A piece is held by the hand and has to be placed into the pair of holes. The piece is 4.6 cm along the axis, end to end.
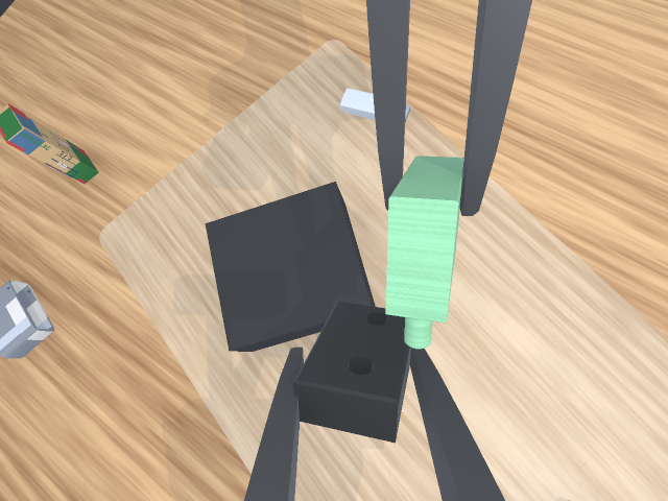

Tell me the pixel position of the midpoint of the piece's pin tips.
[422, 317]

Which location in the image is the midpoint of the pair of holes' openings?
[369, 340]

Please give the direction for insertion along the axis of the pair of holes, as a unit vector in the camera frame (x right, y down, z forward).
[0.00, 0.91, 0.42]

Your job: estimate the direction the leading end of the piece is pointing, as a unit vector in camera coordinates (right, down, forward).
[0.02, 0.91, 0.42]

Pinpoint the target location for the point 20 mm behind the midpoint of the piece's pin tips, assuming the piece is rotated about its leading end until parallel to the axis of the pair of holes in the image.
[428, 260]

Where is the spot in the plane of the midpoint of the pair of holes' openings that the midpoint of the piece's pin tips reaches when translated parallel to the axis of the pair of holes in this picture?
[419, 347]

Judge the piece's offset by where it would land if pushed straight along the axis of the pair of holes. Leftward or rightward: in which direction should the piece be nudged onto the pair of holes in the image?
Leftward

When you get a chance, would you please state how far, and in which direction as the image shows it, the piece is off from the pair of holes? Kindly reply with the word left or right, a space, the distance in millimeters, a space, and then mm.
right 17 mm

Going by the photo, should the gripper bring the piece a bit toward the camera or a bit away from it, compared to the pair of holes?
A bit away from the camera, 2 mm.

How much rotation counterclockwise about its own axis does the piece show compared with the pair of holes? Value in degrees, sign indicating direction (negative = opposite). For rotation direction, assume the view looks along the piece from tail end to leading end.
-1

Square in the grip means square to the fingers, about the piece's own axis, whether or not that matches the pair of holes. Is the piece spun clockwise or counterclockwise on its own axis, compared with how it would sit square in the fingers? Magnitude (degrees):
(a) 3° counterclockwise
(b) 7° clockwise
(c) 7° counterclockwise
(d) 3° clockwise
b

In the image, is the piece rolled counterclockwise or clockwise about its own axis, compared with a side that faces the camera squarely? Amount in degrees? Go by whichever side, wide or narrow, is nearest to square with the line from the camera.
Clockwise, 4°
